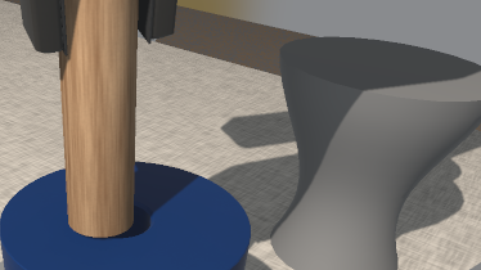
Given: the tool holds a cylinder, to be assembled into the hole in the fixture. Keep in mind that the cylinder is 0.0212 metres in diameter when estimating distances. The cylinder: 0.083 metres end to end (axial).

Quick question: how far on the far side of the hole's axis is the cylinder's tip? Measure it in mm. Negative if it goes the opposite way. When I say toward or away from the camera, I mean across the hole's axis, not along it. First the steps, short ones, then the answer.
Tip at [101, 219], hole at [117, 217]
Gap along the axis ≈ 1.2 mm
Pushed straight in, it lands at [101, 222]
Its miss has a component of 5.9 px toward the camera
Scale that way ≈ 1.63 px/mm
Offset = 5.9 / 1.63 = 3.6 mm
=> -3.6
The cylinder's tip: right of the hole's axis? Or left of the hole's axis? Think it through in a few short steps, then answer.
Tip at [101, 219], hole at [117, 217]
Gap along the axis ≈ 1.2 mm
Pushed straight in, it lands at [101, 222]
Its miss has a component of 16.4 px left
Scale that way ≈ 3.03 px/mm
Offset = 16.4 / 3.03 = 5.4 mm
=> Left
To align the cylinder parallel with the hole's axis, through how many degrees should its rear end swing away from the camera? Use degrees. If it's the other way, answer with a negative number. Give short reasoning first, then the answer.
Tip at [101, 219]
50 mm back along its center line: [98, 64]
If it were straight, that would be at [99, 66]
The difference has a component of 1.7 px away from the camera
At about 1.07 px/mm, that's 1.7 / 1.07 = 1.6 mm
Its rear end leans asin(1.6 / 50) = 2° that way, so its tip points toward the camera
=> -2
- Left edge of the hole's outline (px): [83, 216]
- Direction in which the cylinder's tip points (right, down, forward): [-0.06, 0.84, 0.53]
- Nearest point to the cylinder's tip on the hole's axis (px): [117, 213]
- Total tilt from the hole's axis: 2°
